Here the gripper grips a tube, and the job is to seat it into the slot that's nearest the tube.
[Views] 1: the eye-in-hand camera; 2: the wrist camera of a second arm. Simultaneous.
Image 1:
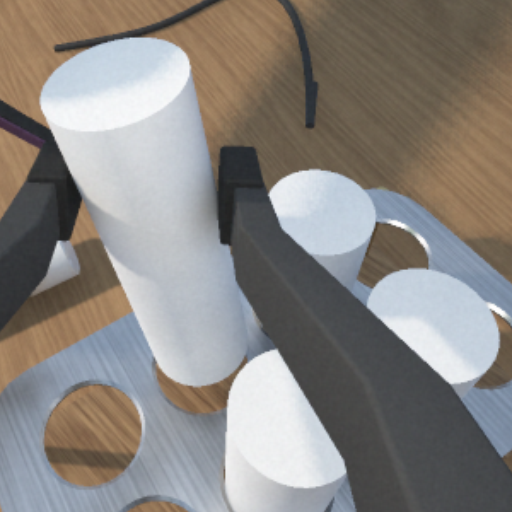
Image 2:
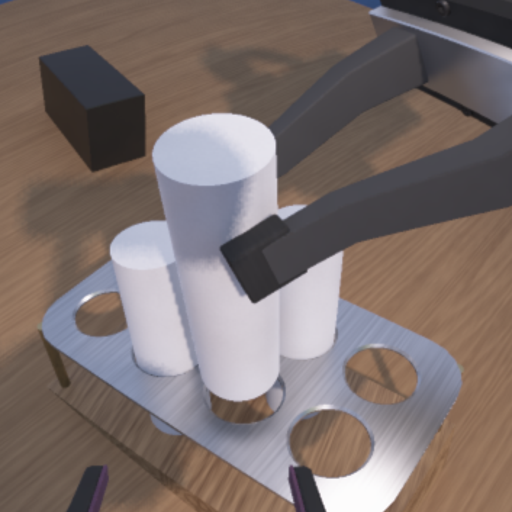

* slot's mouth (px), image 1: (201, 365)
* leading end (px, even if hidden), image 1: (200, 342)
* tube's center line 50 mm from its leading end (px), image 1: (161, 224)
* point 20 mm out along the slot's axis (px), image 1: (200, 334)
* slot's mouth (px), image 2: (244, 390)
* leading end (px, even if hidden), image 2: (239, 367)
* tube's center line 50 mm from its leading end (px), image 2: (228, 265)
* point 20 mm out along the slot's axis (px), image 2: (242, 351)
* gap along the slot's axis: 13 mm
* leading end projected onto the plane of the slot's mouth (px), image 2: (241, 391)
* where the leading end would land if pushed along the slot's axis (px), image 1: (201, 361)
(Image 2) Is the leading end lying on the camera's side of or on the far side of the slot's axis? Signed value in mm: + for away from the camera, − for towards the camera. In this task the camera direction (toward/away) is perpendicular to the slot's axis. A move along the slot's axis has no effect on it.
0
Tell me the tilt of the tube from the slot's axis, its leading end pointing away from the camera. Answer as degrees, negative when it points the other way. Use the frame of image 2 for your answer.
9
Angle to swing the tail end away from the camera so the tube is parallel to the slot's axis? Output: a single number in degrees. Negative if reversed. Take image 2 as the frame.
9
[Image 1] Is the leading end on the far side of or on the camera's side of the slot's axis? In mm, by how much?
far side, 1 mm
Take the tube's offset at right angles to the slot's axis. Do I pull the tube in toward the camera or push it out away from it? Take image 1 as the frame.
Pull it in toward the camera, 1 mm.
